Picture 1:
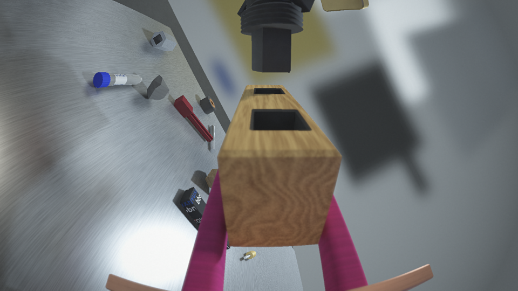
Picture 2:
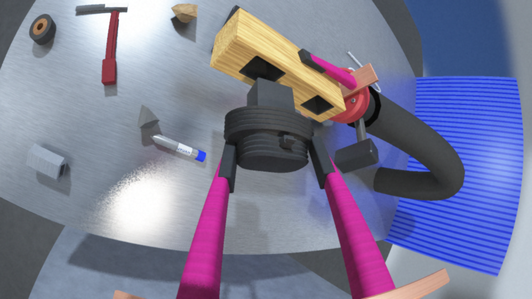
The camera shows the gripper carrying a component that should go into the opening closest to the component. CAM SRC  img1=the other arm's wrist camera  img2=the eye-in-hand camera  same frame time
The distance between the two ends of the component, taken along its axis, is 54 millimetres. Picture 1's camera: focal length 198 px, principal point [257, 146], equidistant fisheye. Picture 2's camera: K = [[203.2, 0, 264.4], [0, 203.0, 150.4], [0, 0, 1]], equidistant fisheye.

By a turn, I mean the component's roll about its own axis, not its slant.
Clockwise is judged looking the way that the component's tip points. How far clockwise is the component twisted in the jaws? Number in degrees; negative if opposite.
26

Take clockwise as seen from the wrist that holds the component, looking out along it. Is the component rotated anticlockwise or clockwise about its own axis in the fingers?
clockwise

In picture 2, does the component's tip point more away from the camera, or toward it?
away

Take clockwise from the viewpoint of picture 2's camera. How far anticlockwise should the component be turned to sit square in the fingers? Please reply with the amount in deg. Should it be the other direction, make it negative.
26
